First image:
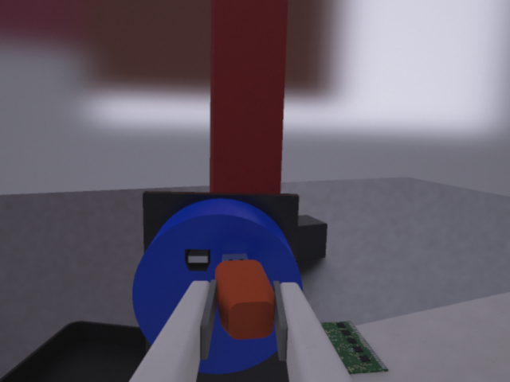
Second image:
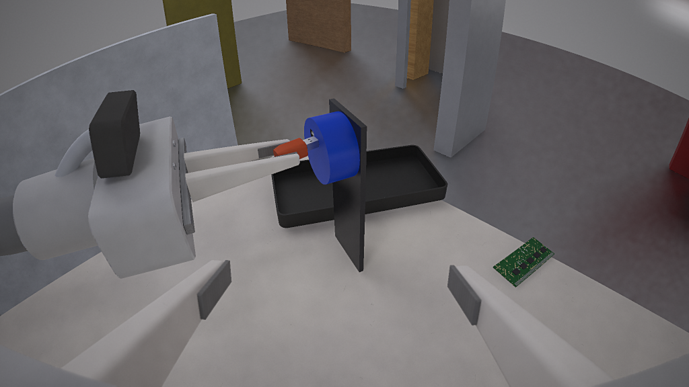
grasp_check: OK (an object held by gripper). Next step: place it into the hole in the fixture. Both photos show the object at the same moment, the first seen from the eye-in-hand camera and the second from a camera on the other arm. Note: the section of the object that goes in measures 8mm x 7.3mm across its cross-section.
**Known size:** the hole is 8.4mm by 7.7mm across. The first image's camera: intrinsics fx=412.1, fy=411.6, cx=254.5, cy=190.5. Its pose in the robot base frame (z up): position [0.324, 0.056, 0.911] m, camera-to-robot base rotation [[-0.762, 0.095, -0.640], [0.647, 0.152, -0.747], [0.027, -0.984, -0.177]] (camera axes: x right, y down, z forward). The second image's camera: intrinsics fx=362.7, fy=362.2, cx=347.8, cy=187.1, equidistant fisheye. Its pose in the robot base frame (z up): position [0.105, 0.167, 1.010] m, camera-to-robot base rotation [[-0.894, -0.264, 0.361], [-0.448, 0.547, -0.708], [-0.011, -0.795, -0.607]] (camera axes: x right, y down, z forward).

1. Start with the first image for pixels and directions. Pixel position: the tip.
[233, 263]
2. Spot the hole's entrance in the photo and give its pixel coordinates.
[197, 260]
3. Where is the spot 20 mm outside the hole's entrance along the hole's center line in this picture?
[191, 284]
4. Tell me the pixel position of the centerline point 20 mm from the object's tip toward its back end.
[242, 291]
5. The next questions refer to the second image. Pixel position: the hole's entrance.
[312, 134]
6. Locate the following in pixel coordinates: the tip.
[316, 141]
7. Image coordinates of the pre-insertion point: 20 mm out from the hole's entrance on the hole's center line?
[289, 139]
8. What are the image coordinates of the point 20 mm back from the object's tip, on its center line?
[294, 150]
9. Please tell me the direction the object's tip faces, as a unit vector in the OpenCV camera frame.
[0.84, -0.38, 0.40]
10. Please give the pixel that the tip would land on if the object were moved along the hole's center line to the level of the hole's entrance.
[317, 141]
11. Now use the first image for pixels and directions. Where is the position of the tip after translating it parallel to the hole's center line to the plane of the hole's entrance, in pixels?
[233, 263]
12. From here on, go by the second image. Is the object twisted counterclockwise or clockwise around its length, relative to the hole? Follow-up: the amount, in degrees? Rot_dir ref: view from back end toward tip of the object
0 deg
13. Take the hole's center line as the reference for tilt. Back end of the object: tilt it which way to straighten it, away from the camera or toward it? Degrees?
Away from the camera, 5°
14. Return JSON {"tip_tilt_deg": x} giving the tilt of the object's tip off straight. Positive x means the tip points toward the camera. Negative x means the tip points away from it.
{"tip_tilt_deg": -5}
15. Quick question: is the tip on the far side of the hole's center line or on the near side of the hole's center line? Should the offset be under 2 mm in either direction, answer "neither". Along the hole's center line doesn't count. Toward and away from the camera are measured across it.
near side
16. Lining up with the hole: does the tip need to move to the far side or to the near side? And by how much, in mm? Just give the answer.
far side, 10 mm
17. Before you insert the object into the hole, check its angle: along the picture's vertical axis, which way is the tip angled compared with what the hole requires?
Up
